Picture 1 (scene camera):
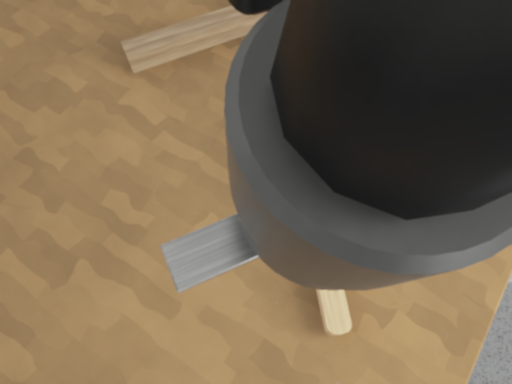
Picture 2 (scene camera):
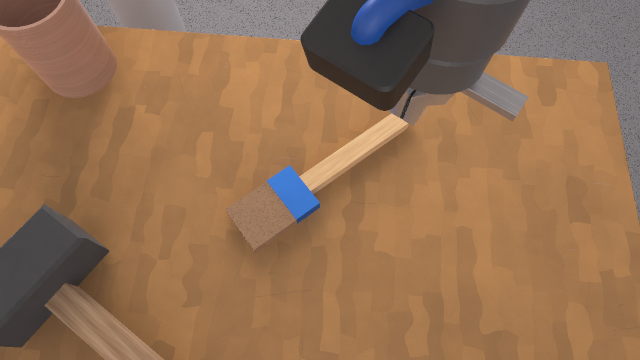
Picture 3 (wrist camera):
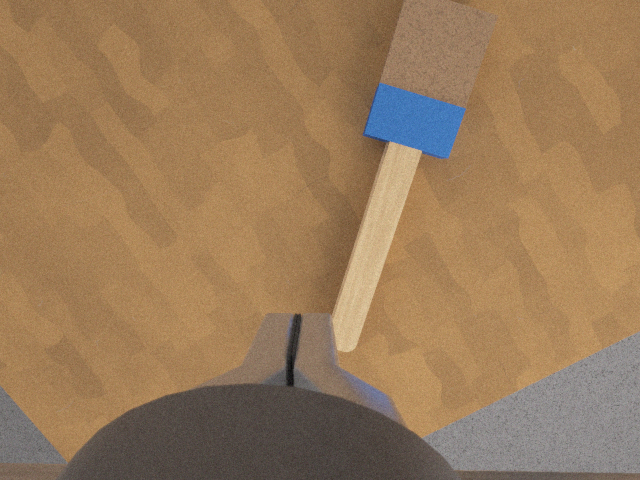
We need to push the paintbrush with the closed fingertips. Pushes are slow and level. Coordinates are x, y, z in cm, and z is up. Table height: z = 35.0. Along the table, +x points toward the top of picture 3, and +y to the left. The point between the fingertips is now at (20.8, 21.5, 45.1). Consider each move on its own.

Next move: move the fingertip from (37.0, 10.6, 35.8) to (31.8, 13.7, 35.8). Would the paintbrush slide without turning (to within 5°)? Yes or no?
Yes

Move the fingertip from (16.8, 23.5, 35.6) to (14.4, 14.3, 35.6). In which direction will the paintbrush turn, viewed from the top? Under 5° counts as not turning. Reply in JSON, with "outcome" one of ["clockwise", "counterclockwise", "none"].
{"outcome": "counterclockwise"}

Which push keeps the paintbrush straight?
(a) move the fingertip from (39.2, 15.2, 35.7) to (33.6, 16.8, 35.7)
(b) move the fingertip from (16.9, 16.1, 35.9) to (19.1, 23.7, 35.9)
(a)
